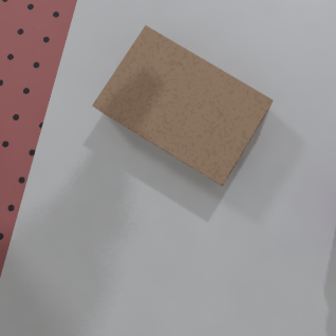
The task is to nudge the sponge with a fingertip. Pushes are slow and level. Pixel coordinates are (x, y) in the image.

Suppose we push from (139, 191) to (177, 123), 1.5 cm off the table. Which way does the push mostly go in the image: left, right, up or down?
up

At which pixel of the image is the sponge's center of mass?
(184, 107)

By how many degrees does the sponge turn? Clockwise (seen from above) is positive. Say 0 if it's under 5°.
0
